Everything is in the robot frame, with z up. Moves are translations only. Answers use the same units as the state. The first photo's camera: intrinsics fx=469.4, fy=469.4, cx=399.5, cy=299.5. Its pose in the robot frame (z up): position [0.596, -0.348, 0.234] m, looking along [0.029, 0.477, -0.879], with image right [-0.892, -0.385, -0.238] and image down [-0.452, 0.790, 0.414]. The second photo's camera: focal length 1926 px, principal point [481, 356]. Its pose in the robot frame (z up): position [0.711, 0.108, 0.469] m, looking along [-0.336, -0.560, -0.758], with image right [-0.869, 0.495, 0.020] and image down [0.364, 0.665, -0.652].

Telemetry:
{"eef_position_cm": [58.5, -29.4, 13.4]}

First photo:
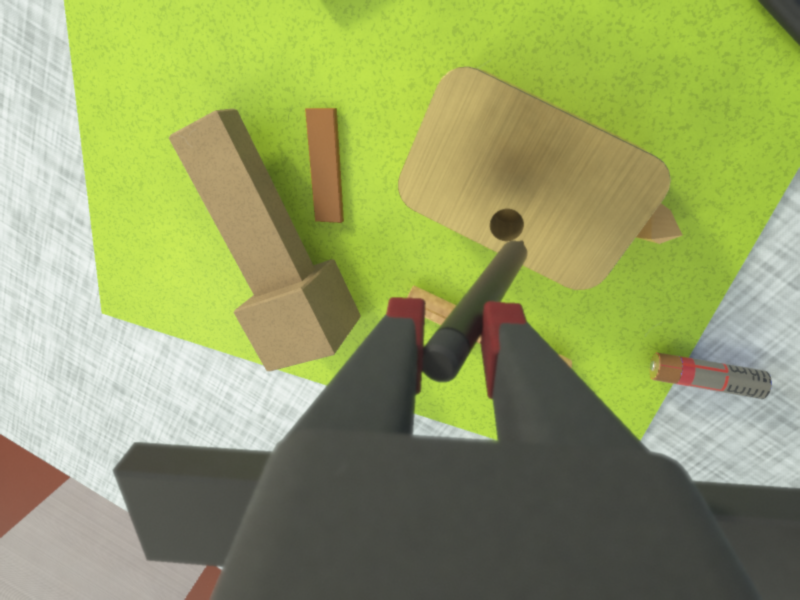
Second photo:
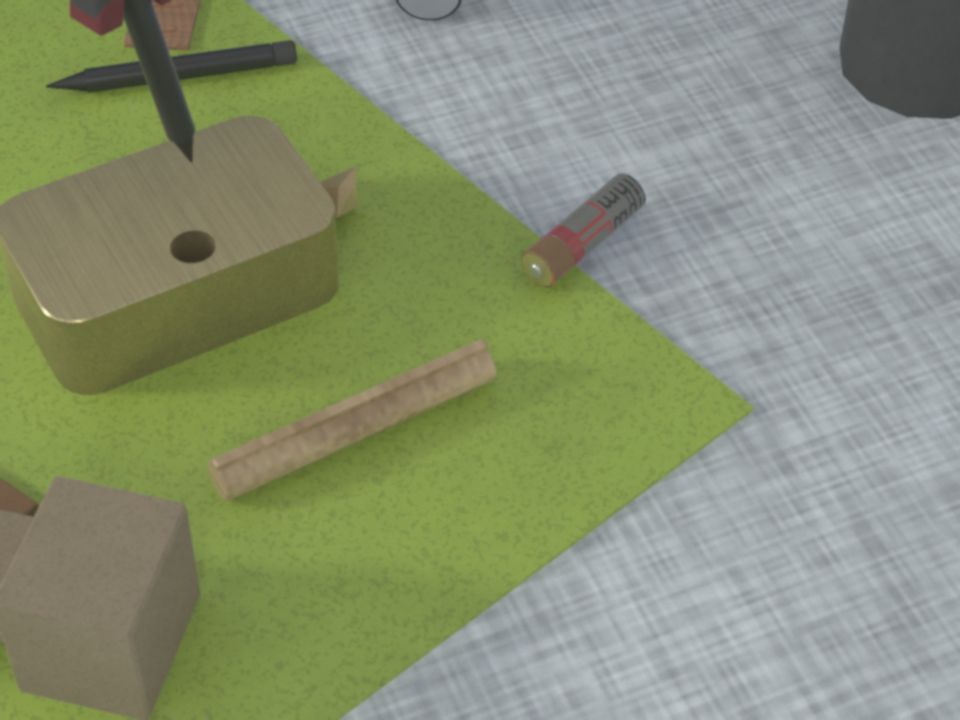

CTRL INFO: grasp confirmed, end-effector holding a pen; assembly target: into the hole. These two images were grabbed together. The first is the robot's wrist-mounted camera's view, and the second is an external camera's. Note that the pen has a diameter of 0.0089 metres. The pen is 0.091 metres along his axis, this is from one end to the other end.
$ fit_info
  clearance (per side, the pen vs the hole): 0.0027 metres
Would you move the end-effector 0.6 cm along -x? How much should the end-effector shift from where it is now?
[-0.6, 0.0, 0.0]
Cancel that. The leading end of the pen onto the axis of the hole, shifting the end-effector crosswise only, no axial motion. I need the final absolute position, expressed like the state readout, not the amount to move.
[59.0, -28.9, 13.4]
